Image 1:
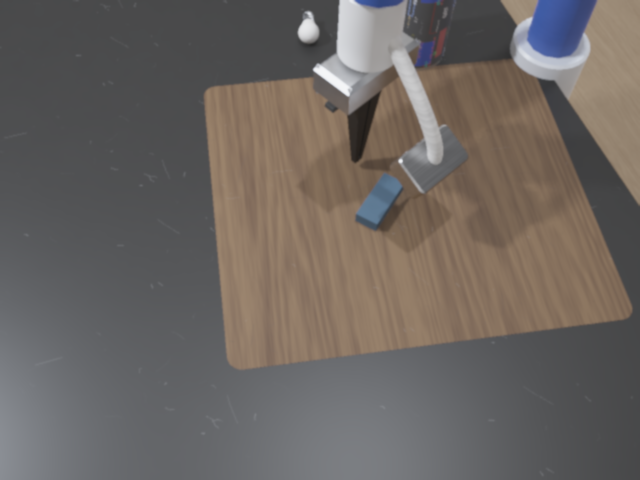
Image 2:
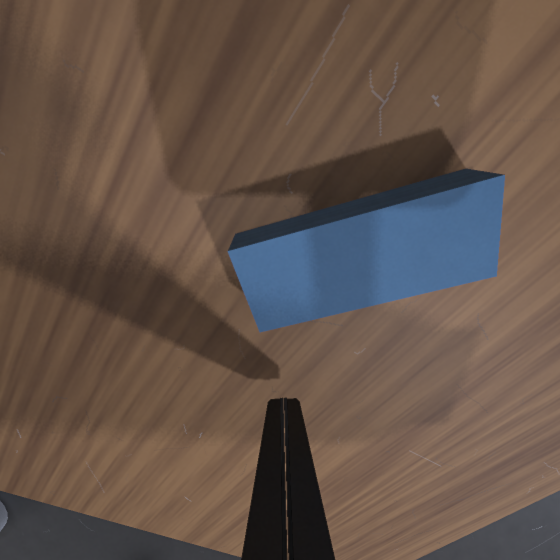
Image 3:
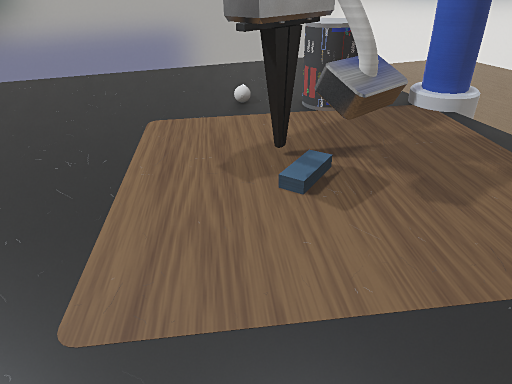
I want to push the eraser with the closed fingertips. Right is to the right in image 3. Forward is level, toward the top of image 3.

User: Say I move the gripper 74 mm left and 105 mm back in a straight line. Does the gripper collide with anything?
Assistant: No.
